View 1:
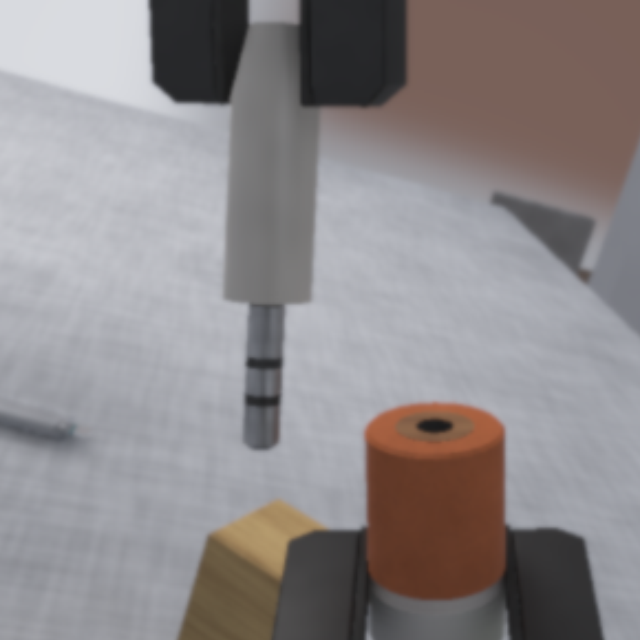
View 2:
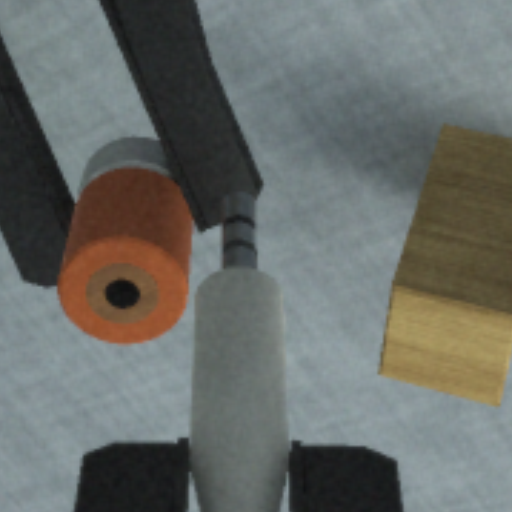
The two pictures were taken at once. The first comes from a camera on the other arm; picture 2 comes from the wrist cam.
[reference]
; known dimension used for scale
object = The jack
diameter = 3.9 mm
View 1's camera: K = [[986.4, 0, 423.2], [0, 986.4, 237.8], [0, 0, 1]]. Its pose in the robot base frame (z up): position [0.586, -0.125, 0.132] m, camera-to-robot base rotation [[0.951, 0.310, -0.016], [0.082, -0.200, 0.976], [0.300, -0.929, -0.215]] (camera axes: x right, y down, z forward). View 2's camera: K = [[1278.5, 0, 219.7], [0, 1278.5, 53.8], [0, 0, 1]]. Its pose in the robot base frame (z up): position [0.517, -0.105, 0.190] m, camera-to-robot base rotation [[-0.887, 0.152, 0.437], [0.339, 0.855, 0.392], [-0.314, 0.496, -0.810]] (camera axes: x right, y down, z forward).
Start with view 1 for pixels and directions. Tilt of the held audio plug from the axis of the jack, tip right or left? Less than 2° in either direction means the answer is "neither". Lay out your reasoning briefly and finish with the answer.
Tip at (260, 447)
30 mm back along its center line: (274, 129)
If it were straight, that would be at (245, 129)
The difference has a component of 25.5 px right
At about 11.09 px/mm, that's 25.5 / 11.09 = 2.3 mm
Its tail end leans asin(2.3 / 30) = 4° that way, so its tip points left
So: left
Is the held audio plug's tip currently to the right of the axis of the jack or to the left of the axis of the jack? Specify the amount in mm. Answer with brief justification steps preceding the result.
Tip at (260, 447), jack at (434, 426)
Gap along the axis ≈ 0.6 mm
Pushed straight in, it lands at (261, 452)
Its miss has a component of 174.4 px left
Scale that way ≈ 10.26 px/mm
Offset = 174.4 / 10.26 = 17.0 mm
So: left, 17.0 mm
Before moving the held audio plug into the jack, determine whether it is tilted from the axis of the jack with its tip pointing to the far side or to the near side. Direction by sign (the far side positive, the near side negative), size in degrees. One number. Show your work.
If it were straight, the held audio plug would be seen about 67° from end-on
It's seen about 76° from end-on
Its tail end leans 76 - 67 = 9° to the far side, so its tip points to the near side
So: -9
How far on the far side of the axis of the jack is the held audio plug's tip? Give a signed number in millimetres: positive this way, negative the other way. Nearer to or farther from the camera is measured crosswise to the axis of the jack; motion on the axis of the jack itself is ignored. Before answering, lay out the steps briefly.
View 1: tip at (260, 447), jack at (434, 426)
View 2: tip at (238, 200), jack at (122, 293)
Let g be the gap along the axis, d the offset away from view 1's camera, and s the offset to the right in view 1
s ≈ -17.0 mm
In view 1 it looks -1.8 mm out along the axis: 0.93 g + 0.38 d + 0.03 s = -1.8
In view 2 it looks 10.5 mm across the axis (right is positive): 0.62 d - 0.78 s = 10.5
Solving: g = 0.4 mm, d = -4.5 mm
So: -4.5
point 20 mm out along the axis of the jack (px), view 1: (432, 231)
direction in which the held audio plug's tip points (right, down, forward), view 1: [-0.05, 1.00, 0.04]
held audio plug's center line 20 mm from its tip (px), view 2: (239, 347)
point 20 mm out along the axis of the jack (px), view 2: (103, 419)
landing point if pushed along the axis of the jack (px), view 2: (238, 197)
